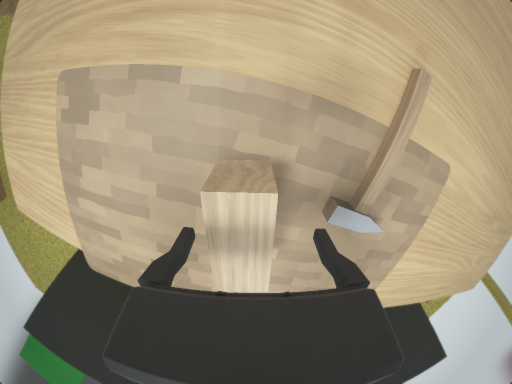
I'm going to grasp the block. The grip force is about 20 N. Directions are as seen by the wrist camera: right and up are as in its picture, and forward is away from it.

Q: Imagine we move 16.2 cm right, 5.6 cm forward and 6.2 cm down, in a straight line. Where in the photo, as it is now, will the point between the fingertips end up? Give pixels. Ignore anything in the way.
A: (379, 266)

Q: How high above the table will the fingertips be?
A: 4.5 cm

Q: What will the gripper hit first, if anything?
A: The block

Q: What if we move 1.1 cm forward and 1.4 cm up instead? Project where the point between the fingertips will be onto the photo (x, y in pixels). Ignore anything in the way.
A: (254, 215)

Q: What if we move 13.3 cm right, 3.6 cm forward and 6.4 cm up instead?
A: (374, 164)
